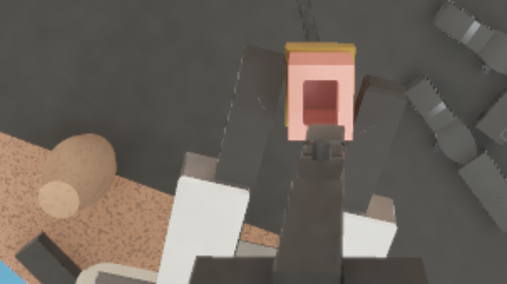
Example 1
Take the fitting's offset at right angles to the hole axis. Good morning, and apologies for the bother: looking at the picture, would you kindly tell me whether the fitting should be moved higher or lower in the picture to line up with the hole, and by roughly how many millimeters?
Higher, by 5.7 mm

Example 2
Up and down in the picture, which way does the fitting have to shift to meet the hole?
Up

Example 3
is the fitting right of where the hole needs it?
yes

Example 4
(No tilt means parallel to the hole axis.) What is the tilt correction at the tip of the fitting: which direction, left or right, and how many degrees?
Left, 3°

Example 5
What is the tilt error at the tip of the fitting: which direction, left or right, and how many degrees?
Right, 3°

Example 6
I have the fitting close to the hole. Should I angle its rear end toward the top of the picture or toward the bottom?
Top

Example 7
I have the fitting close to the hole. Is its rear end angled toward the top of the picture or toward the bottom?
Bottom
